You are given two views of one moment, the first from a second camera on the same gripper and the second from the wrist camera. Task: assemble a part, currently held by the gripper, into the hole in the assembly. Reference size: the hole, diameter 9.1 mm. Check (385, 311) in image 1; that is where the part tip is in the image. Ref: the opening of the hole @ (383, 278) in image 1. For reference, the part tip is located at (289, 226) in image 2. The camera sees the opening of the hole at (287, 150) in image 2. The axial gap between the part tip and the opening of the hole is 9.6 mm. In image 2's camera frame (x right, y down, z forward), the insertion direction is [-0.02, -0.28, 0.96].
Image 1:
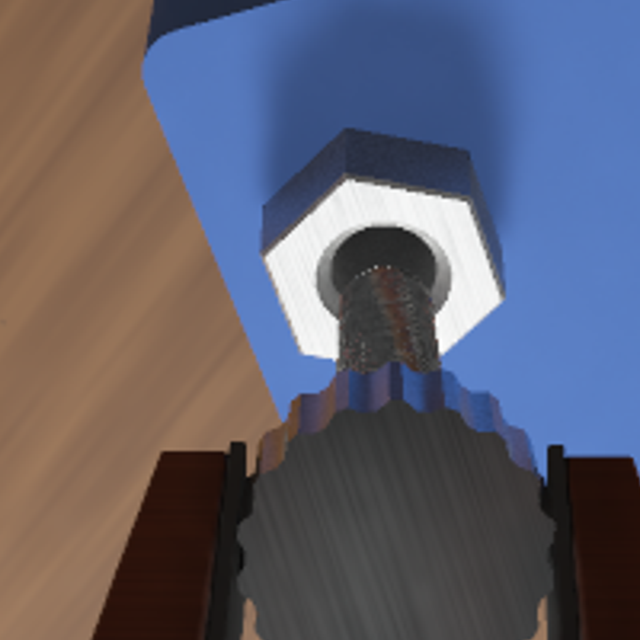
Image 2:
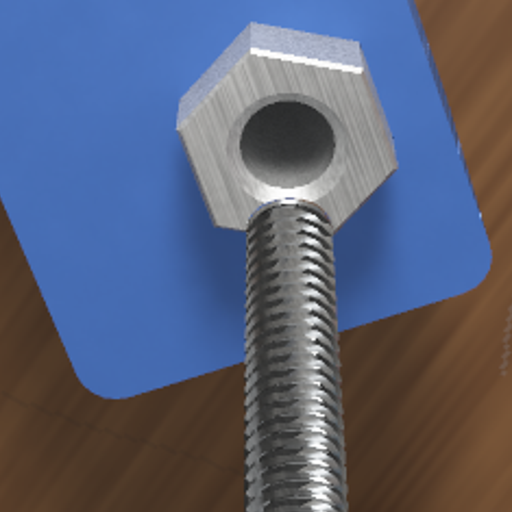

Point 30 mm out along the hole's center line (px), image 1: (386, 507)
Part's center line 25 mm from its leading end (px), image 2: (294, 455)
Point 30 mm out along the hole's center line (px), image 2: (293, 302)
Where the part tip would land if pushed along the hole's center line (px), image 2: (287, 182)
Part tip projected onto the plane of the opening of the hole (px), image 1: (384, 245)

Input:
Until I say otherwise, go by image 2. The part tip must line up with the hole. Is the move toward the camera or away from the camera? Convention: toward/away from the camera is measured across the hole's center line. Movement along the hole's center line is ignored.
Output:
Toward

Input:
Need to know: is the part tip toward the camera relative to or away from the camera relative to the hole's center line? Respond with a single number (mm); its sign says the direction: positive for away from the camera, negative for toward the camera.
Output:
+3

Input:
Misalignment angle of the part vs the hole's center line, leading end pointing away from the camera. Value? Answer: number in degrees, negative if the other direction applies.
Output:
-19

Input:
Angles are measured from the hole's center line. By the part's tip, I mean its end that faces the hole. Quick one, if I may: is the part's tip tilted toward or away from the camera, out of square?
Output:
Toward
